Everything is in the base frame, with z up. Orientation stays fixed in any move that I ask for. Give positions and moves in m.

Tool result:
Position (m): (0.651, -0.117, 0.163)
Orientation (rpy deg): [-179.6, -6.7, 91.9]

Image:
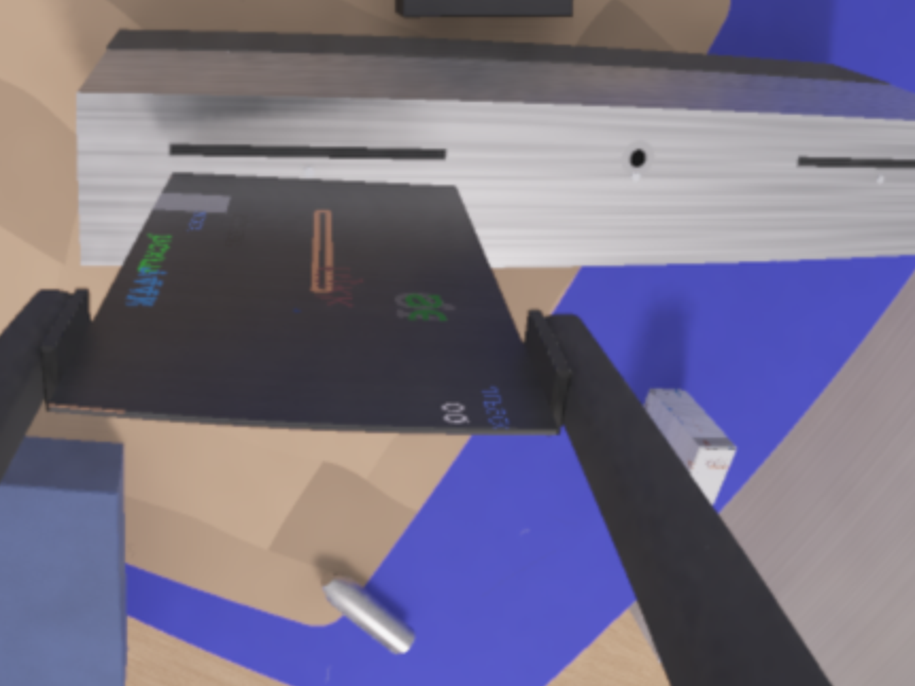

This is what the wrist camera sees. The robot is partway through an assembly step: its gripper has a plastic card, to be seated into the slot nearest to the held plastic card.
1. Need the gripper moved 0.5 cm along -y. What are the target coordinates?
(0.651, -0.122, 0.163)
